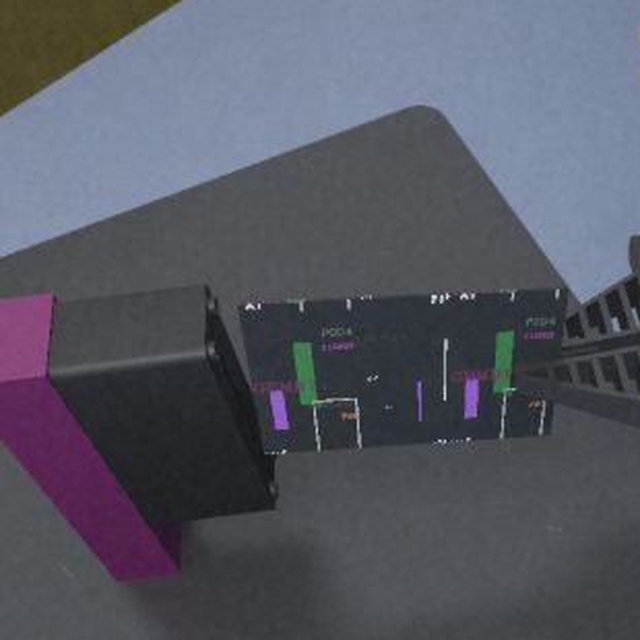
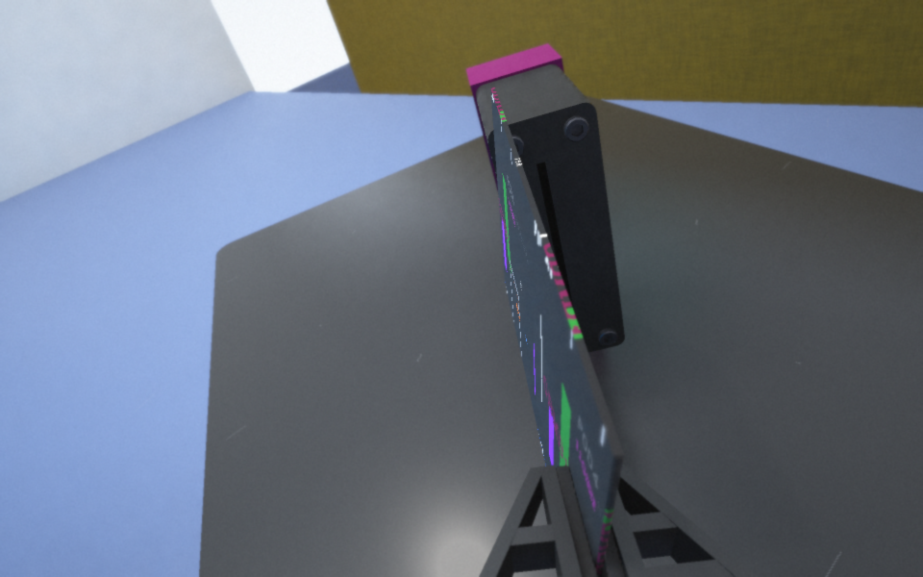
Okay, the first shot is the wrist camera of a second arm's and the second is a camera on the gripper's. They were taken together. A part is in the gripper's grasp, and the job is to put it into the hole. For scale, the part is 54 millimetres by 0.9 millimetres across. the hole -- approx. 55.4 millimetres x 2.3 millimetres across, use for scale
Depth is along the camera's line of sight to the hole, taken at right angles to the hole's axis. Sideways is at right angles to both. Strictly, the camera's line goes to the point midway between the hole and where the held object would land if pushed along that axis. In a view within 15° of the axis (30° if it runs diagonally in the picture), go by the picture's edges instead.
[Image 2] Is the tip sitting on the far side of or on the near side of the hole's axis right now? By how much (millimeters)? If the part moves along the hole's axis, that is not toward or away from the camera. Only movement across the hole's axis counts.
Near side, 26.6 mm
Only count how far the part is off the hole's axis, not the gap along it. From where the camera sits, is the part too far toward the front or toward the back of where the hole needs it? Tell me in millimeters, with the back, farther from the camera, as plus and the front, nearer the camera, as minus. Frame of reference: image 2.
-26.6 mm
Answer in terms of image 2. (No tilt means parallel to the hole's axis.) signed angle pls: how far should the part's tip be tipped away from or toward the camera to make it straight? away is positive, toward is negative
+7°
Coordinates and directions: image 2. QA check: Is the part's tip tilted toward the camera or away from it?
The tip is tilted 7° toward the camera.
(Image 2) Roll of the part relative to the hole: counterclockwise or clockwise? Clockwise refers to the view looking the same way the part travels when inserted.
Clockwise
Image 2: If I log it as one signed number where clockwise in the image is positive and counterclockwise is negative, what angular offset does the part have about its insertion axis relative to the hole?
9°
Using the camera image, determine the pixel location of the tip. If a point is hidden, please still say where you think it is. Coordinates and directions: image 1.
(251, 384)
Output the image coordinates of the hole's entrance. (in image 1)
(243, 410)
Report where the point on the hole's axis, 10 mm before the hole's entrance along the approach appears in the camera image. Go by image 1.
(276, 406)
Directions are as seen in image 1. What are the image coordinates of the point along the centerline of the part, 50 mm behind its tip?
(433, 373)
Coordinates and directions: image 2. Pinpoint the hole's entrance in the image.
(558, 252)
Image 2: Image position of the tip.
(500, 197)
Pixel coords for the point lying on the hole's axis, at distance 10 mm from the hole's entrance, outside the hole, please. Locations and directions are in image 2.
(566, 271)
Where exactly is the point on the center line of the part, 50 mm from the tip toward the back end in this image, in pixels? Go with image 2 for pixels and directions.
(540, 350)
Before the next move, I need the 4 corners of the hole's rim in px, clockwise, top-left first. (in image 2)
(536, 164), (545, 162), (576, 323), (569, 325)
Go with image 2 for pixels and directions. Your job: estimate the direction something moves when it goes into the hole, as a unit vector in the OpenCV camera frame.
[-0.05, -0.57, 0.82]
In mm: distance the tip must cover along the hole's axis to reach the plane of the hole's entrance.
8.8 mm
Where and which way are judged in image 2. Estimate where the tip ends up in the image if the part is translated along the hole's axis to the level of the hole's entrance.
(496, 182)
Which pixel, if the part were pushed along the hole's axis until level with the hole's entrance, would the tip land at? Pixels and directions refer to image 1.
(219, 388)
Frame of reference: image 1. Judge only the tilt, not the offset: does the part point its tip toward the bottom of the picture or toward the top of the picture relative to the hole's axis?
Up
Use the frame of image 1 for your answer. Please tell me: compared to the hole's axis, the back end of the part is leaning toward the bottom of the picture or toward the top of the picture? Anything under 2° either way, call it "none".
Down
